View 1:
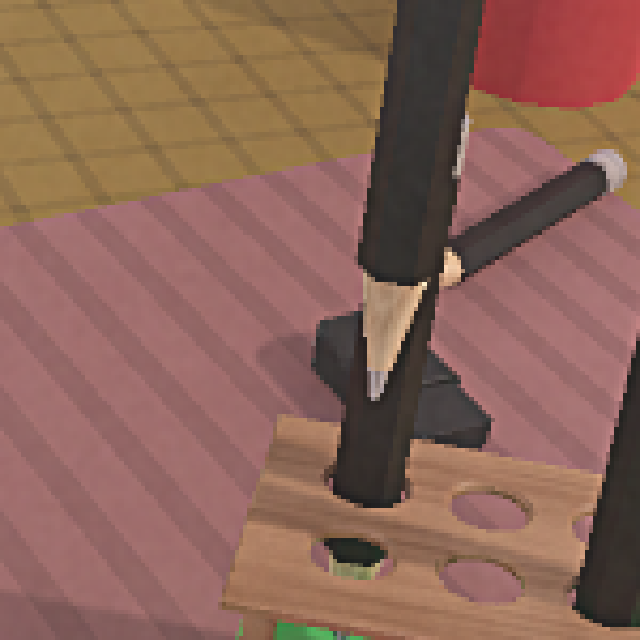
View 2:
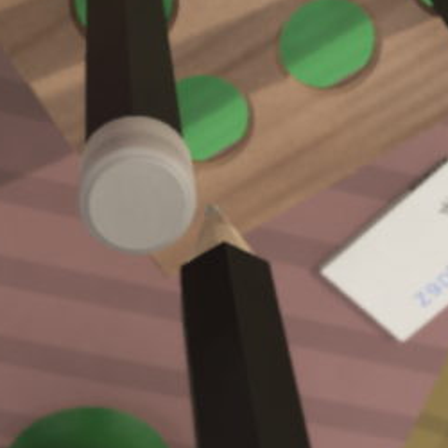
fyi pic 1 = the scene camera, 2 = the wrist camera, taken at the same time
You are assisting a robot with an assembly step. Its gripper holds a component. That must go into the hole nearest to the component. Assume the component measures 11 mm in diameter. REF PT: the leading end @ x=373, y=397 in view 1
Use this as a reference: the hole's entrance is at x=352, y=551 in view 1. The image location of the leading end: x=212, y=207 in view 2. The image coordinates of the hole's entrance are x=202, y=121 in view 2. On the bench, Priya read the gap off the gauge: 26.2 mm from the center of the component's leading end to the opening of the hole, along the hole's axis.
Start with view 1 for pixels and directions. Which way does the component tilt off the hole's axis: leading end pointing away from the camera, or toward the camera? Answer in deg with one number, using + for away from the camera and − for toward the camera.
0
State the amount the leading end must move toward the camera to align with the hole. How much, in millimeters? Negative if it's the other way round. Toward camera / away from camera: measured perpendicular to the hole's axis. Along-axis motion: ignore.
0
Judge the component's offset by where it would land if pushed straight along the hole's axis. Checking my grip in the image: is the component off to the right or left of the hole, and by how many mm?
Left, 1 mm
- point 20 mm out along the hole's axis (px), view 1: x=372, y=435
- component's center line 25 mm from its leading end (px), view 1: x=401, y=237
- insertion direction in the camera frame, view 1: [-0.15, 0.87, 0.47]
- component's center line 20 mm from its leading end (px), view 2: x=224, y=285
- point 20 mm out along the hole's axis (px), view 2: x=212, y=181
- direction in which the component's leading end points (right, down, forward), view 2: [-0.03, -0.49, 0.87]
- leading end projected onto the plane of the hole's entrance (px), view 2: x=198, y=126
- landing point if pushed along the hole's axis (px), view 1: x=347, y=551
